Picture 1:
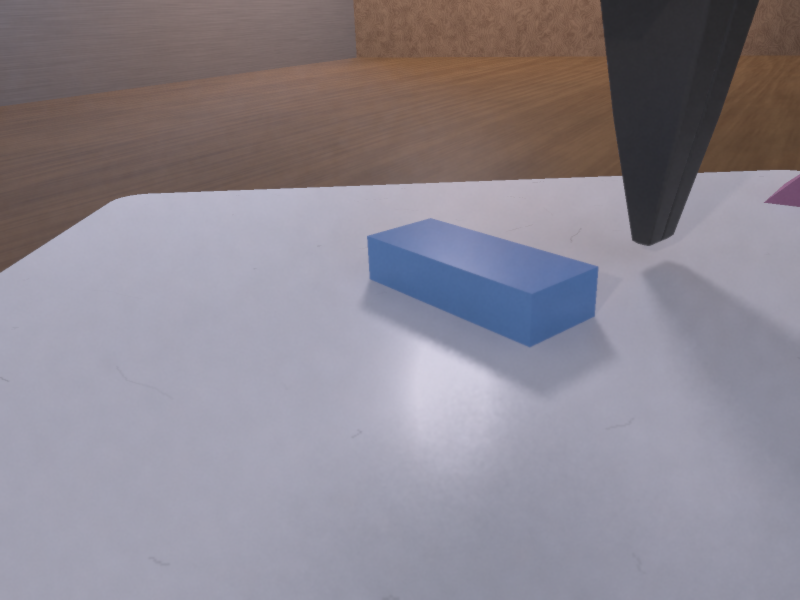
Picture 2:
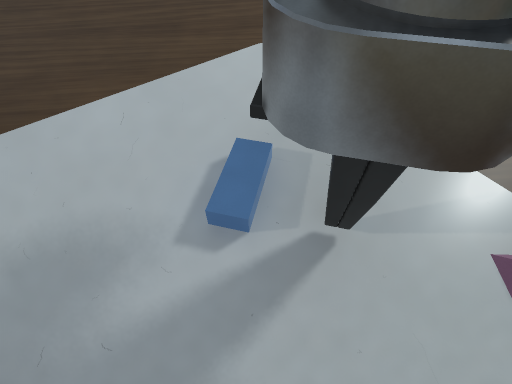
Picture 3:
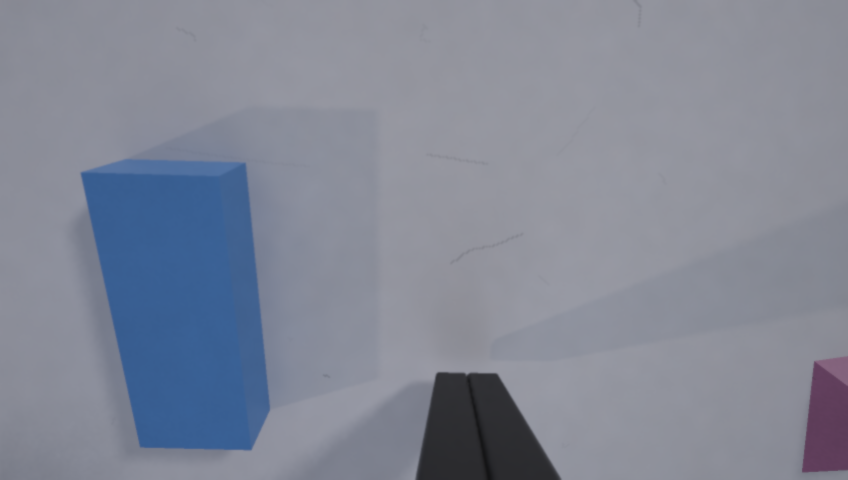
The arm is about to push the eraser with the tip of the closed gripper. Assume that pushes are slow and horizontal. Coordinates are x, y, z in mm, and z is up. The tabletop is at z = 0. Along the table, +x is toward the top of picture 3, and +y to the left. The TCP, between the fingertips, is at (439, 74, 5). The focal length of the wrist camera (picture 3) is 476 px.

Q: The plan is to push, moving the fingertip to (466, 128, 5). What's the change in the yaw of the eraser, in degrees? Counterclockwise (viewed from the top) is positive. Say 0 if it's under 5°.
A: 23

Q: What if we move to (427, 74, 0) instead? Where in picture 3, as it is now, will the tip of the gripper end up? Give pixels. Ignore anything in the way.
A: (462, 409)

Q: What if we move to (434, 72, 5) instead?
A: (476, 398)
